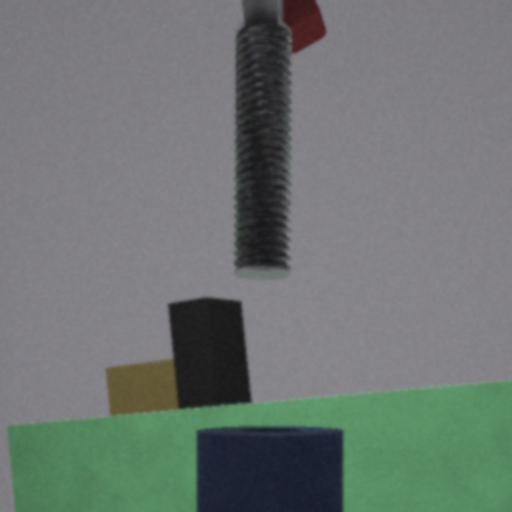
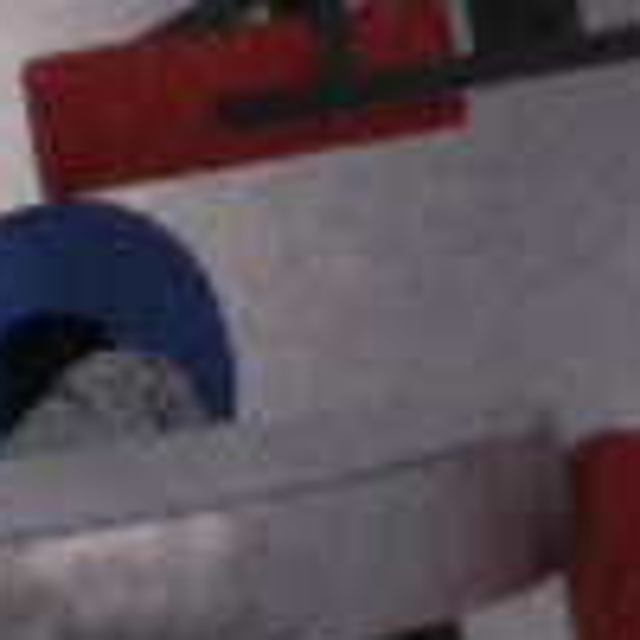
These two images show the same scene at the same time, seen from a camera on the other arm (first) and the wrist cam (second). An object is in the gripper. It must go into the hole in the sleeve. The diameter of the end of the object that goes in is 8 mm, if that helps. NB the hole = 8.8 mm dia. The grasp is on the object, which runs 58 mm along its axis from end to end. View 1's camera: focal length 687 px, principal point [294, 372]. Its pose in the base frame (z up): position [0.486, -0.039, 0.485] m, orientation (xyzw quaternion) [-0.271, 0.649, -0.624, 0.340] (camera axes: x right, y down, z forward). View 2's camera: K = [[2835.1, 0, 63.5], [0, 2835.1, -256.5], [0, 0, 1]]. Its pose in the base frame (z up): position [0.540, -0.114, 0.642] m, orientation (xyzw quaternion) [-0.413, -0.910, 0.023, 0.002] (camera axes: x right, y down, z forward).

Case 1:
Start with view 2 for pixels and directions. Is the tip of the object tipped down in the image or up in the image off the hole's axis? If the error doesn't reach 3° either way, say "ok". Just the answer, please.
ok
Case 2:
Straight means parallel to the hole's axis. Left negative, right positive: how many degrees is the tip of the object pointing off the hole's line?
2°
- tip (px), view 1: [262, 275]
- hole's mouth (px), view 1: [270, 430]
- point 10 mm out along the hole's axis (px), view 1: [270, 359]
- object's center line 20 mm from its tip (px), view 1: [263, 130]
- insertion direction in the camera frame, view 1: [0.00, 1.00, -0.02]
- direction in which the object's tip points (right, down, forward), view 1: [0.00, 1.00, -0.05]
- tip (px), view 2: [127, 428]
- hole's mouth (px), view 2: [57, 388]
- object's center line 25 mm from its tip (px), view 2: [95, 487]
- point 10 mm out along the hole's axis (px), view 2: [49, 403]
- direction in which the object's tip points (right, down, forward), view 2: [0.07, 0.14, 0.99]
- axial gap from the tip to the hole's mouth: 21.2 mm
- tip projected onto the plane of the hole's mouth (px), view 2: [133, 392]
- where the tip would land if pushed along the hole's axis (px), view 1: [262, 432]
